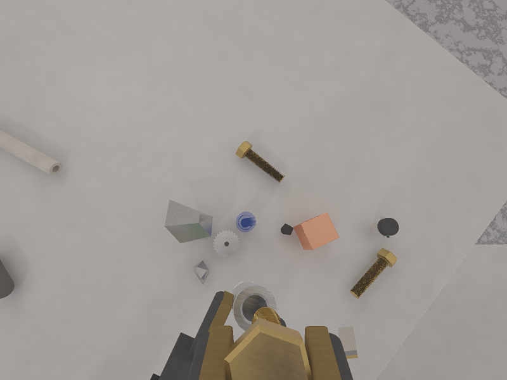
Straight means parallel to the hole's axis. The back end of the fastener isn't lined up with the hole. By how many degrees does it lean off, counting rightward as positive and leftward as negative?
-8°

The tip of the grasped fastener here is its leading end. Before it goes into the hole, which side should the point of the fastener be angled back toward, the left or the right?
It should be angled back toward the left.

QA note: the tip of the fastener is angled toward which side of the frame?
Right

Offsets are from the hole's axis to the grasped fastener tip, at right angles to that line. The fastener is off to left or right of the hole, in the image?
Right

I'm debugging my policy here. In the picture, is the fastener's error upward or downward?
Downward

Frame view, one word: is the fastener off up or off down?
down
